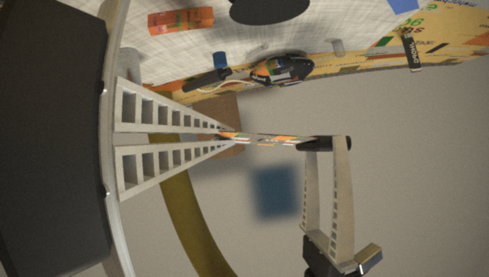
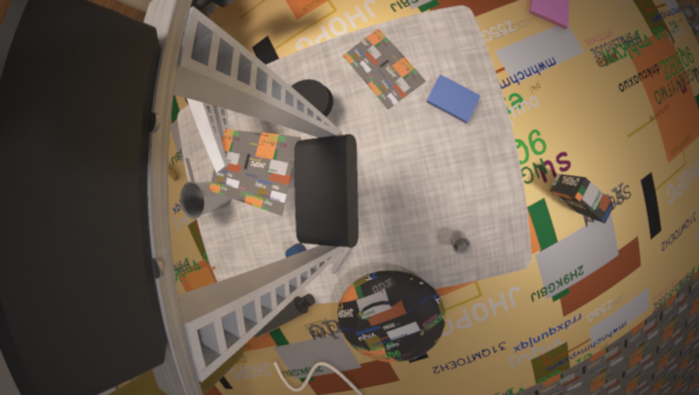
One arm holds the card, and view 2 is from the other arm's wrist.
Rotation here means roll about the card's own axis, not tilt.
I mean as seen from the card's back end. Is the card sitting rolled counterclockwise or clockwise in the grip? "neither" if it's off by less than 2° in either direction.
Counterclockwise

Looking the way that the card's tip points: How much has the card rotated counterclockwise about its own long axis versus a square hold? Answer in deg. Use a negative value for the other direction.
9.5

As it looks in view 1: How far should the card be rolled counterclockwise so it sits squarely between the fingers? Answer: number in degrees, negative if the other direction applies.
-9.5
